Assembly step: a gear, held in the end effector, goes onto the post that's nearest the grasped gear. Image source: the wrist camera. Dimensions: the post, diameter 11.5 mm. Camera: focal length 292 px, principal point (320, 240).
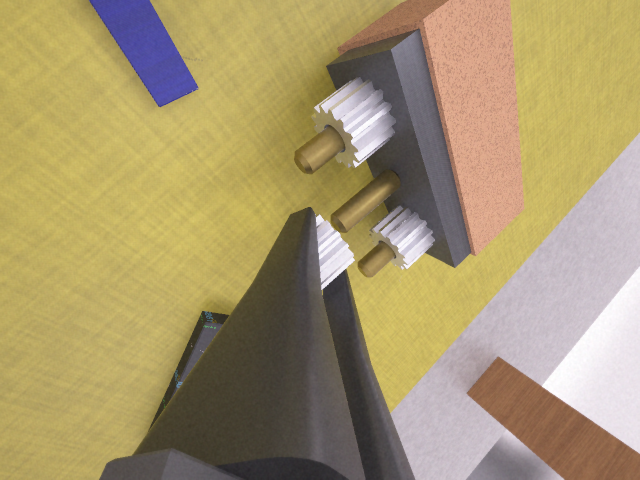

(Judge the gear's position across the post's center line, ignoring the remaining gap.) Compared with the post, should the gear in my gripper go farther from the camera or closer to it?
It should go farther from the camera.
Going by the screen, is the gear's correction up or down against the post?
The correction is up on the screen.
